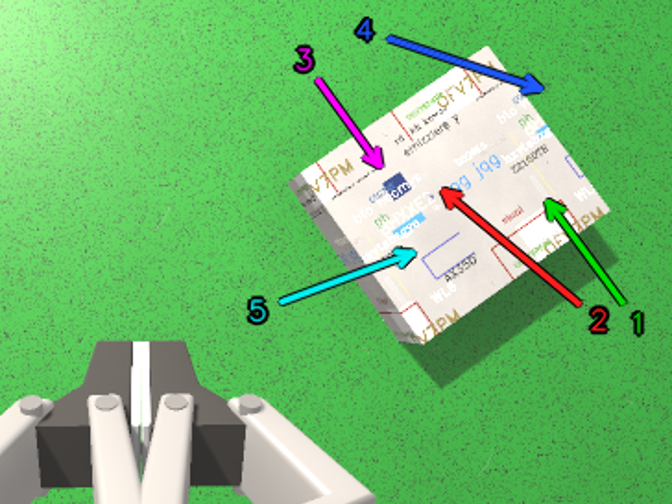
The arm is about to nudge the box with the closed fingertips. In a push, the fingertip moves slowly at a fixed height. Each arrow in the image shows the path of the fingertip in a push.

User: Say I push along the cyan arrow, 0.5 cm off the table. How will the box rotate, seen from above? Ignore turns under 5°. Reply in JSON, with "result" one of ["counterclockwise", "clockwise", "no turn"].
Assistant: {"result": "counterclockwise"}
